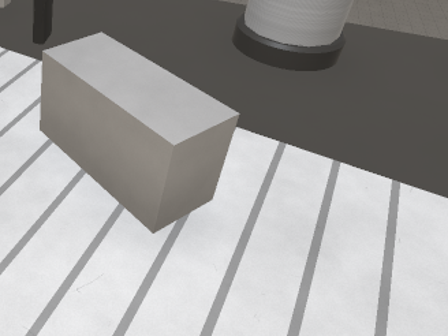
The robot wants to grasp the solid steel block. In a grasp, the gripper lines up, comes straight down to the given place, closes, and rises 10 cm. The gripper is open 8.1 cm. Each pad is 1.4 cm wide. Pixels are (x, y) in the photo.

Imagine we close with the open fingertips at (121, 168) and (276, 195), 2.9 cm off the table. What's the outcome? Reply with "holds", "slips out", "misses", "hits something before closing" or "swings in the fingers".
hits something before closing
